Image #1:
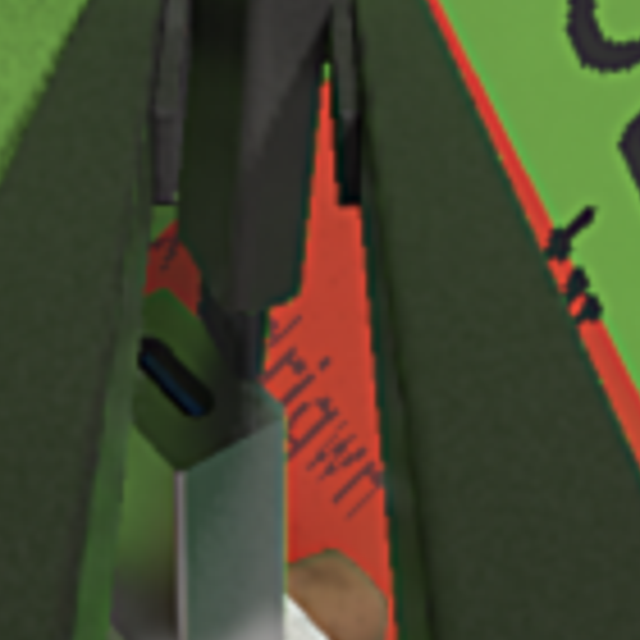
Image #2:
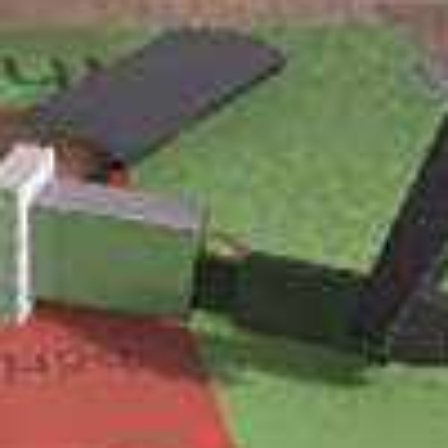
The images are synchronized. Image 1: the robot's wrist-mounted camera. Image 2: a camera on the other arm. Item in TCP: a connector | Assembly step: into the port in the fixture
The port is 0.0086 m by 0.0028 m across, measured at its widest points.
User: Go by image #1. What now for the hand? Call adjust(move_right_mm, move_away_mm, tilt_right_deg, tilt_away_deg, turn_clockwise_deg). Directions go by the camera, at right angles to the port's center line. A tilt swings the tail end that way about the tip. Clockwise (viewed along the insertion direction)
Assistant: adjust(-4.1, -2.8, -4, -3, -12)

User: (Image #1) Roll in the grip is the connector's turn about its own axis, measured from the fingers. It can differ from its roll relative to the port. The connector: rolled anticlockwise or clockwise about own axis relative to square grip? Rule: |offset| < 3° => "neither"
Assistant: anticlockwise
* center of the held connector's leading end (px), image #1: (230, 341)
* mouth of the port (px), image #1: (171, 376)
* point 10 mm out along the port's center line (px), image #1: (168, 267)
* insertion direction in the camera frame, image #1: [0.01, 0.86, 0.51]
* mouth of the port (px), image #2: (200, 262)
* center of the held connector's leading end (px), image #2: (193, 278)
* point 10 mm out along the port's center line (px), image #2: (269, 273)
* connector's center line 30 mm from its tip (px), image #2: (407, 323)
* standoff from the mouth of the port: 0.3 mm
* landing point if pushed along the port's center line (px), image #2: (191, 278)
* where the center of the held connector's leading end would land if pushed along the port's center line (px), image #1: (230, 345)

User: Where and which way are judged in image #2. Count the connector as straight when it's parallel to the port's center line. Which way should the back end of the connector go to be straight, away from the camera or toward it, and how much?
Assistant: Away from the camera, 5 degrees.

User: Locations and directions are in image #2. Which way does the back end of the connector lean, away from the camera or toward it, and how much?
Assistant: Toward the camera, 5 degrees.
